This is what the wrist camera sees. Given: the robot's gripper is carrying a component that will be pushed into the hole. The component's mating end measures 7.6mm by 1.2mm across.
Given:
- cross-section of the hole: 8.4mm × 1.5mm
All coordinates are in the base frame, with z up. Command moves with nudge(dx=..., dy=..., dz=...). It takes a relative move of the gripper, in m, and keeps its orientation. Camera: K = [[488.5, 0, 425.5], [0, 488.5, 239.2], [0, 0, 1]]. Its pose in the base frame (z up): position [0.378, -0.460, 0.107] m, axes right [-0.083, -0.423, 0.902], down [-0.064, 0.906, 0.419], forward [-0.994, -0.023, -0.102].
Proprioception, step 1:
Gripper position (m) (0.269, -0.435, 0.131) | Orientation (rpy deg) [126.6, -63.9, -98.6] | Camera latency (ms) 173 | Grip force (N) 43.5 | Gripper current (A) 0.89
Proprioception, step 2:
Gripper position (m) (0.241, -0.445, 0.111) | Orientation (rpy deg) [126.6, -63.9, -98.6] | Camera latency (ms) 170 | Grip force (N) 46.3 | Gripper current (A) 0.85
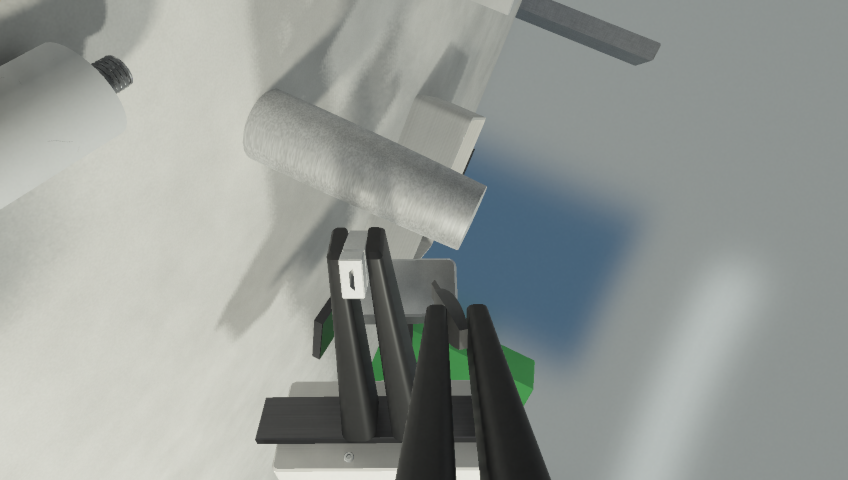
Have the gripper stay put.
nudge(dx=0.000, dy=0.000, dz=0.000)

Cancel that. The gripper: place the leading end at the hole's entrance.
nudge(dx=0.001, dy=0.008, dz=-0.025)

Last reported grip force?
46.3 N
